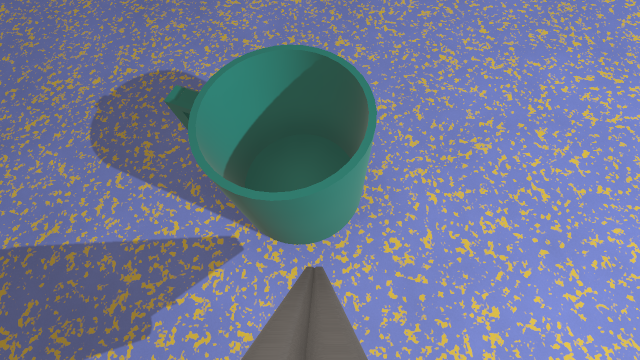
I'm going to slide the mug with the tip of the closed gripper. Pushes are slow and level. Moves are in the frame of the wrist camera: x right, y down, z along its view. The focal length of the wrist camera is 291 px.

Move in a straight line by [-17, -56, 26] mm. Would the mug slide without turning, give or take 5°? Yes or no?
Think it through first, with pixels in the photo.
The push goes from [314, 271] to [285, 160].
In the photo, it goes mostly up.
The center of mass is at [286, 158]. Projected to the push's height, it's at [284, 153].
The push's line passes through the center of mass.
Pushing up, through the center of mass, slides it with almost no turn.
Answer: Yes

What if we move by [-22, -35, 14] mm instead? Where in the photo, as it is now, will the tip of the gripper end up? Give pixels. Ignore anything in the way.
[273, 197]

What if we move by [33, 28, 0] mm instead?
[382, 329]
